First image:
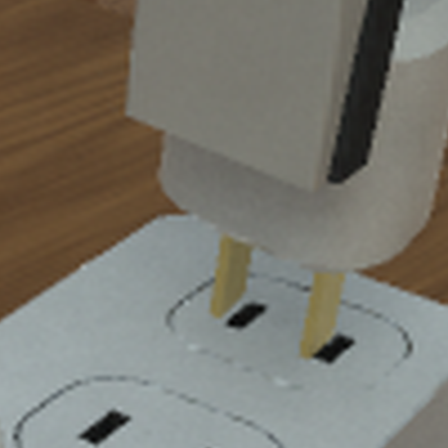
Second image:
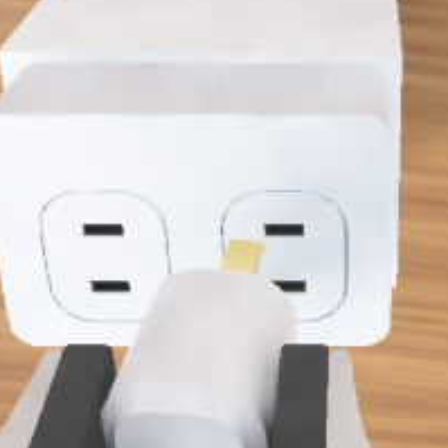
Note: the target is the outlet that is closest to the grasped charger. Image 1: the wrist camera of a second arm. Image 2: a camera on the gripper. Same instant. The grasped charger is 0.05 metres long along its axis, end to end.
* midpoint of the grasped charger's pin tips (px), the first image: [270, 327]
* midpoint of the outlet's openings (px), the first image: [289, 332]
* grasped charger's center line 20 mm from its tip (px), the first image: [294, 193]
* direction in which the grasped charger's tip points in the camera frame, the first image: [-0.08, 0.84, 0.53]
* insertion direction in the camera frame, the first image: [-0.08, 0.91, 0.41]
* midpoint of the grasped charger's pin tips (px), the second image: [249, 269]
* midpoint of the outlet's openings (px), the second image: [285, 258]
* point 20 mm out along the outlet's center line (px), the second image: [278, 320]
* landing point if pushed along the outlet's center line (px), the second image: [251, 259]
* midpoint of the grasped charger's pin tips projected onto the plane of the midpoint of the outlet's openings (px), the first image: [266, 352]
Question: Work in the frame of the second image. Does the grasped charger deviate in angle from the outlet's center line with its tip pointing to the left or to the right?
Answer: right
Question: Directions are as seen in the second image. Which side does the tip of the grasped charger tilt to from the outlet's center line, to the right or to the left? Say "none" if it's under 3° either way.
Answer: right
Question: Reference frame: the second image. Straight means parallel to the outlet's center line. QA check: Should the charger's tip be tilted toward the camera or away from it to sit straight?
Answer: The tip should be tilted 5° away from the camera.
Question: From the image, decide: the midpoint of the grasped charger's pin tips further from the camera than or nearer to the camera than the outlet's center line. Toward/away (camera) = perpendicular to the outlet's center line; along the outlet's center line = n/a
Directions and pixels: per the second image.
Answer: further
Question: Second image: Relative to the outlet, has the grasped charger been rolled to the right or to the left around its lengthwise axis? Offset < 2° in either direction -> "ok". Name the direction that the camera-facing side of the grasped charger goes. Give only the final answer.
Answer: ok
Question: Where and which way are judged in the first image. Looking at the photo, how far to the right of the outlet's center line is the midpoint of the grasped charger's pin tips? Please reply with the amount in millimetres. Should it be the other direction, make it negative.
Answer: -2.5
